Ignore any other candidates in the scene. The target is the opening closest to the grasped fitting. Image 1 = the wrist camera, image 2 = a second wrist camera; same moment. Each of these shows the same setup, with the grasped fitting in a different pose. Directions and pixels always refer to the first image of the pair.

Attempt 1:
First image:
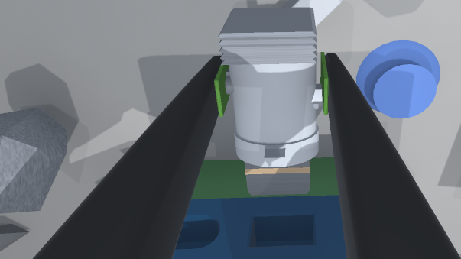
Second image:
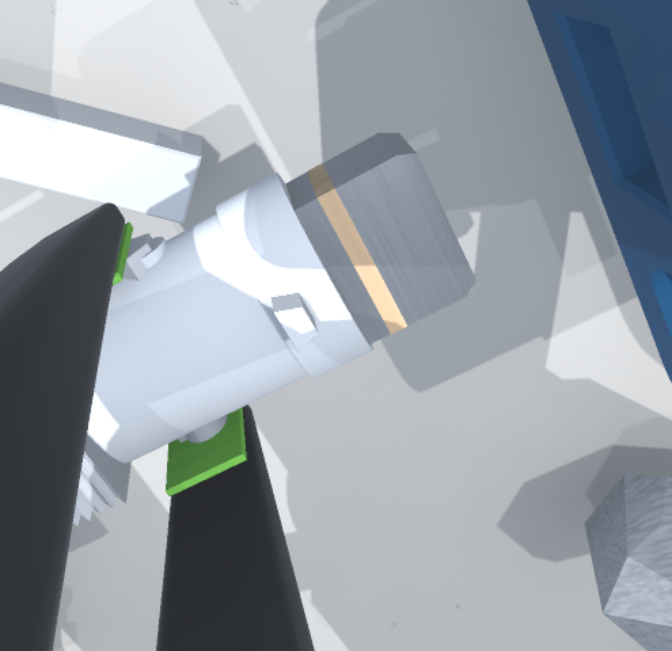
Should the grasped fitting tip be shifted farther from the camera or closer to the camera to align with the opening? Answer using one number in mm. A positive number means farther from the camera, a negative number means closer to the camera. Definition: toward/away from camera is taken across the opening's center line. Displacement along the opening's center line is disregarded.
0.0

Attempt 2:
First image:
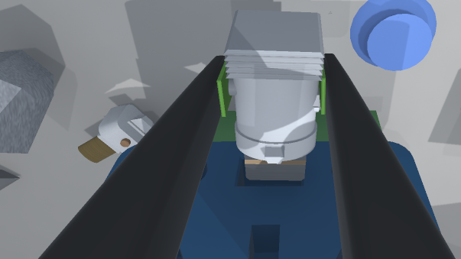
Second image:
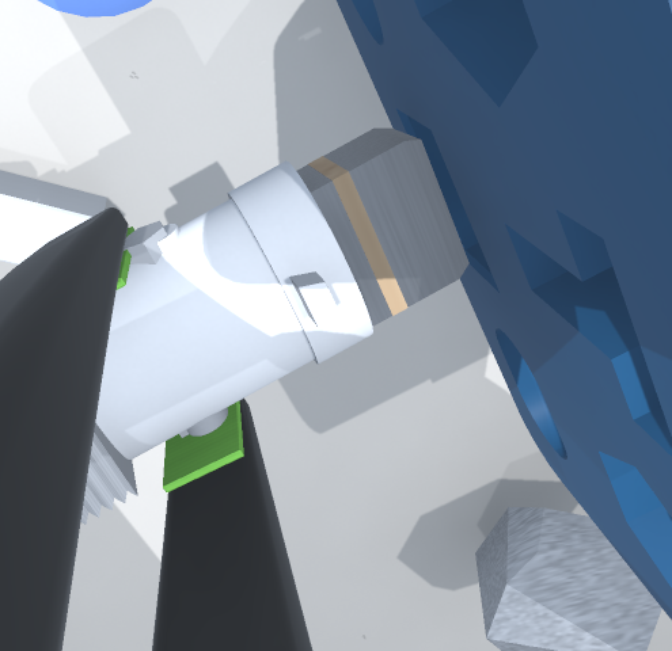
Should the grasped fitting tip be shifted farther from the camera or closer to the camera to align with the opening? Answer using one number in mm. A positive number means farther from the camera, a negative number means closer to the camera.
1.7

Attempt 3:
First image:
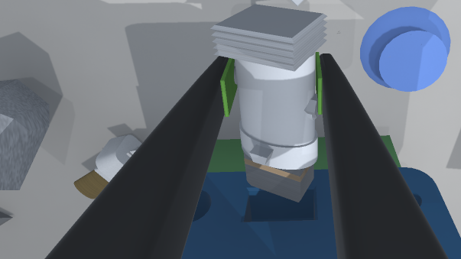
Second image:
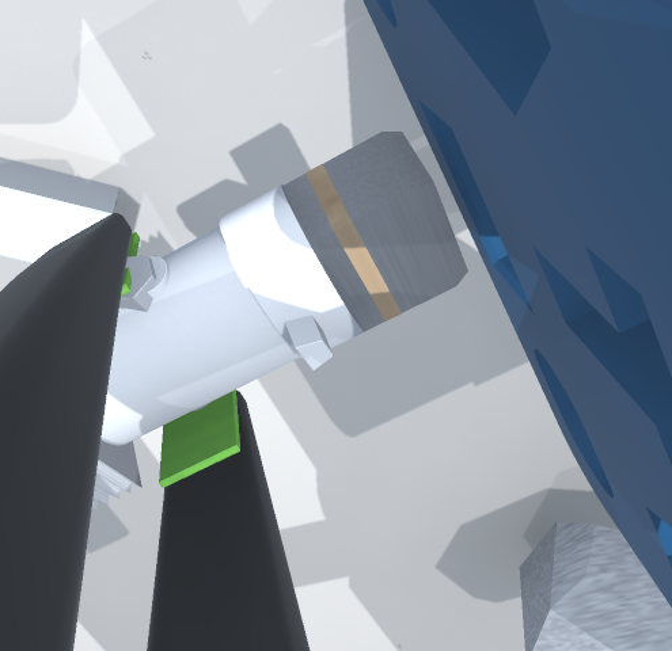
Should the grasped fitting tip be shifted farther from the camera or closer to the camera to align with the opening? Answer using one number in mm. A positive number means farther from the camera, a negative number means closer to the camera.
-6.0

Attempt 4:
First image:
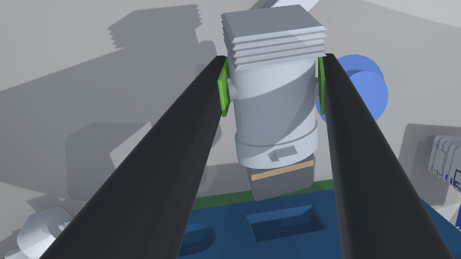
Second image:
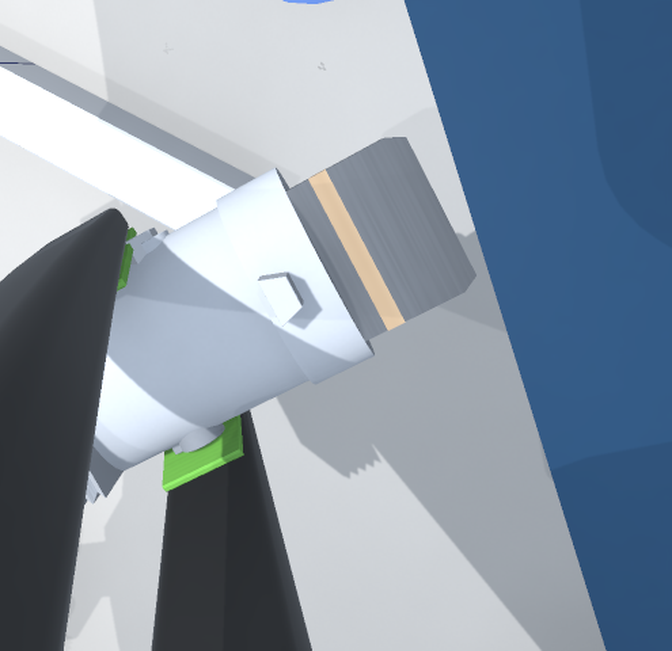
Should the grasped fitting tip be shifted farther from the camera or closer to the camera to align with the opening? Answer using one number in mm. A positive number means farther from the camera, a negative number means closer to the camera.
-5.7

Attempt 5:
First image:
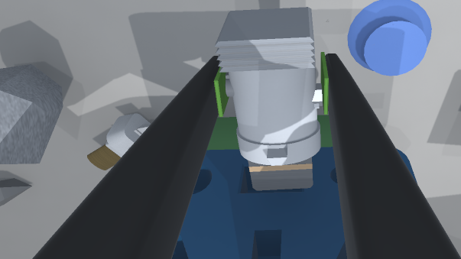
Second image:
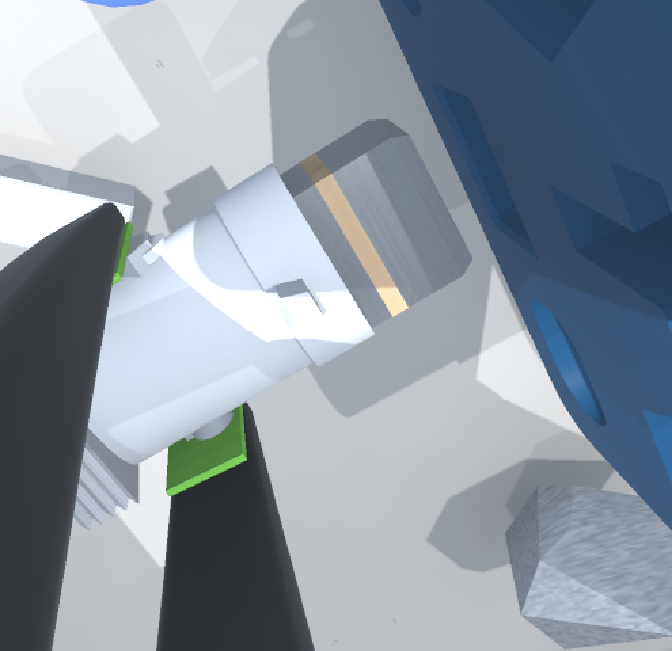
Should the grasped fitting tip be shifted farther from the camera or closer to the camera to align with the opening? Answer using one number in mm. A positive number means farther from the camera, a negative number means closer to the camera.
11.0
